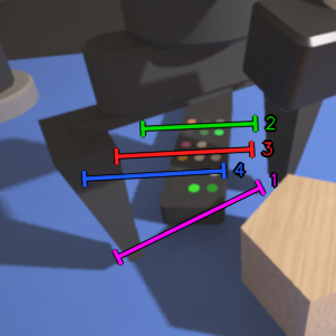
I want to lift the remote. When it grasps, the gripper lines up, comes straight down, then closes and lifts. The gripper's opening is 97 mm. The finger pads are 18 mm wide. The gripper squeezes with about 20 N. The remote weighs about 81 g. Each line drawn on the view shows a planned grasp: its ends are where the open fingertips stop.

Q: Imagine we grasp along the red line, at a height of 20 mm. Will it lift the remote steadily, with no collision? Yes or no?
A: No
